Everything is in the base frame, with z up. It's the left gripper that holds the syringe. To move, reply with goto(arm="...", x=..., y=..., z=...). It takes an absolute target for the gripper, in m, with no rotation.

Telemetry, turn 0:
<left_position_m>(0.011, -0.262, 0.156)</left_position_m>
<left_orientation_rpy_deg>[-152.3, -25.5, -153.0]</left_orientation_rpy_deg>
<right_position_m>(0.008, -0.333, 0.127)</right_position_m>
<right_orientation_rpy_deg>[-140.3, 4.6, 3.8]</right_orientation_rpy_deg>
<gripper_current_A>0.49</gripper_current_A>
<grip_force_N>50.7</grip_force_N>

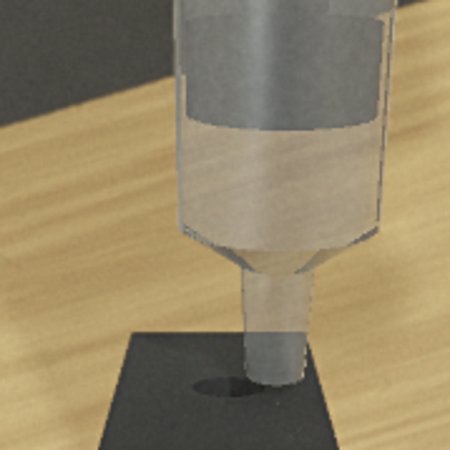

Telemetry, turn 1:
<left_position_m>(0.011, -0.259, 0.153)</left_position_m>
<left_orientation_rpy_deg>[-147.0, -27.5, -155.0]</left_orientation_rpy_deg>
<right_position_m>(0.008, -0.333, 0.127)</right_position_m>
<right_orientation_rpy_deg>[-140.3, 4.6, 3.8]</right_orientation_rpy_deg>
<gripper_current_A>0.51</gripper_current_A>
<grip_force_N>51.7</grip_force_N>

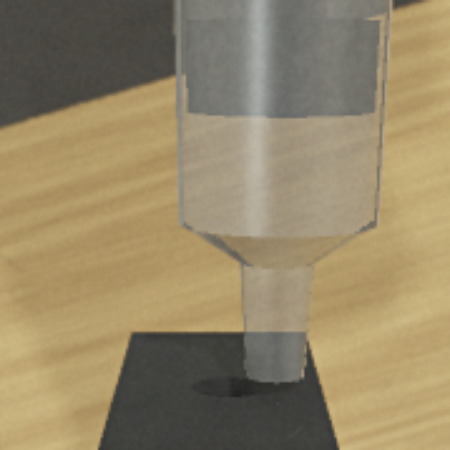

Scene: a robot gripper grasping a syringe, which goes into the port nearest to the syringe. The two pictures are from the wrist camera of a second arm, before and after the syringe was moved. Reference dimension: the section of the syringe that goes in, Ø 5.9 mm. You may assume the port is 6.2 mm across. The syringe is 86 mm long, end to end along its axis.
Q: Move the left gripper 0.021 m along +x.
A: goto(arm="left", x=0.032, y=-0.259, z=0.153)
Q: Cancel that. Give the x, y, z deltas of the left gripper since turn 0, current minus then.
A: (0.000, 0.003, -0.003)
